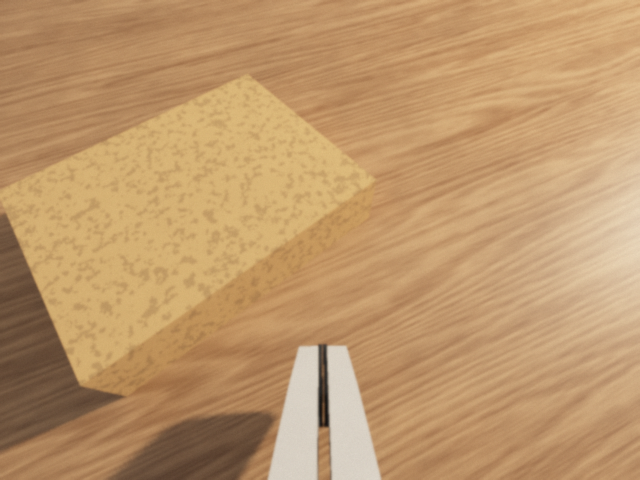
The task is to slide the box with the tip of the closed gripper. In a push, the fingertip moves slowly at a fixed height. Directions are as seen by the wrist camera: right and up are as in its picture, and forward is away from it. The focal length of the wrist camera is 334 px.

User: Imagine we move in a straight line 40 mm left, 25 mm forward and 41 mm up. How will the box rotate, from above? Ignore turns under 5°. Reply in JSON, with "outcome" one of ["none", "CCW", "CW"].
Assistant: {"outcome": "none"}

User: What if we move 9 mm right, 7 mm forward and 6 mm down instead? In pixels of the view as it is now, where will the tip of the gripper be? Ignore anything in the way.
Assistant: [351, 369]

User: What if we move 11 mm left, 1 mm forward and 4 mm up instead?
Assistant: [287, 344]

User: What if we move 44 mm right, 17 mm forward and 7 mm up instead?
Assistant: [446, 322]

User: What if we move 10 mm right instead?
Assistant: [357, 358]
